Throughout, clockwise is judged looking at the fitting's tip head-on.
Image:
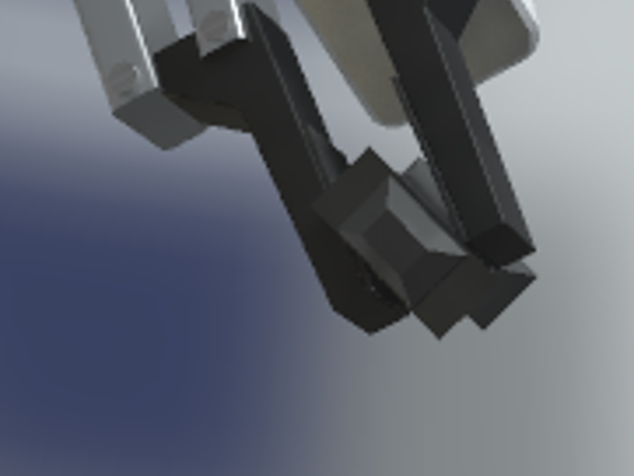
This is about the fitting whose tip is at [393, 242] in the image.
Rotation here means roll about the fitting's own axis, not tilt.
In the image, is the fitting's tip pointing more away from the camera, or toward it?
Toward
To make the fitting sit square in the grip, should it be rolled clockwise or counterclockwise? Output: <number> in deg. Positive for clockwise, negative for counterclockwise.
+18
